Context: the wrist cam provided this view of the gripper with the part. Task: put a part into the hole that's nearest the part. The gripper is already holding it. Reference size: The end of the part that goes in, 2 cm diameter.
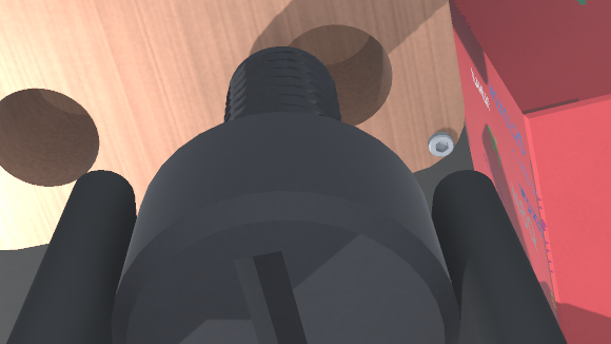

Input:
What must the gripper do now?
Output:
Move the part 10 mm to the right. Then guide it straight in.
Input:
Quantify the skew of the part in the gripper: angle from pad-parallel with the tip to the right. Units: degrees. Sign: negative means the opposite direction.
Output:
0
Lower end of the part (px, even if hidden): (281, 94)
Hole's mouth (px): (334, 78)
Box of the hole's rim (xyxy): [275, 24, 392, 129]
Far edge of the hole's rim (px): (337, 129)
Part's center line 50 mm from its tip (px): (284, 285)
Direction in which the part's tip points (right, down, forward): [0.00, -0.39, 0.92]
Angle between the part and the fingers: 0°
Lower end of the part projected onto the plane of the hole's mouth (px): (281, 83)
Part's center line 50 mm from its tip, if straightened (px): (284, 285)
